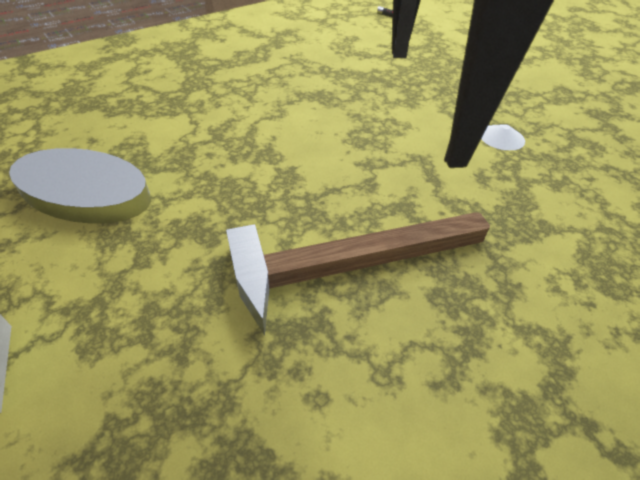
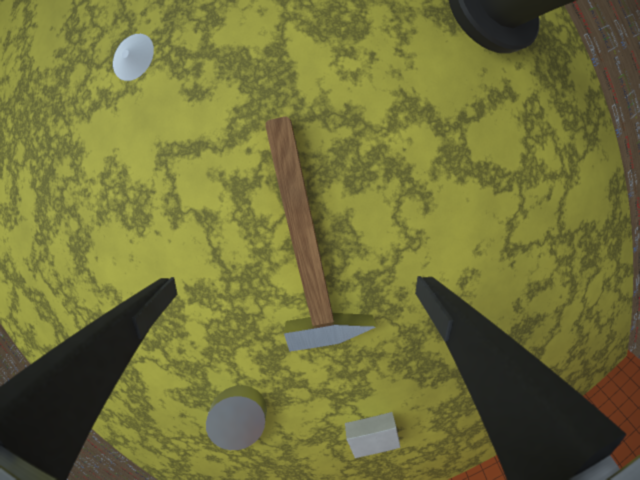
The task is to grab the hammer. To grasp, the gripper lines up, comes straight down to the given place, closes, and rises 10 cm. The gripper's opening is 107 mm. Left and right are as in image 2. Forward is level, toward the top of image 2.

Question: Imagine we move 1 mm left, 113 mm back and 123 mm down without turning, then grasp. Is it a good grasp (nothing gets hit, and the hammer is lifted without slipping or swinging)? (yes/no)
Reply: no

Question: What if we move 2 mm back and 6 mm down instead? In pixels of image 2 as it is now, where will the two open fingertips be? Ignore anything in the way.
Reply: [182, 284] and [411, 283]

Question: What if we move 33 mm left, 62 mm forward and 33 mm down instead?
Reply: [136, 150] and [337, 137]

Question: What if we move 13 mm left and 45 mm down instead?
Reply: [187, 251] and [369, 250]

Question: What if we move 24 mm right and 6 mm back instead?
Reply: [226, 299] and [461, 293]

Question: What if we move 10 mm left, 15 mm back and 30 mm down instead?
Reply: [186, 284] and [378, 284]

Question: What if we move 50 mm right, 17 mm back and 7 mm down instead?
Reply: [286, 313] and [493, 303]

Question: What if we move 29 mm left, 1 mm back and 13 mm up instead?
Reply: [113, 296] and [355, 302]

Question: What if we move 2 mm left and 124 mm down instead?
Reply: [236, 219] and [366, 217]
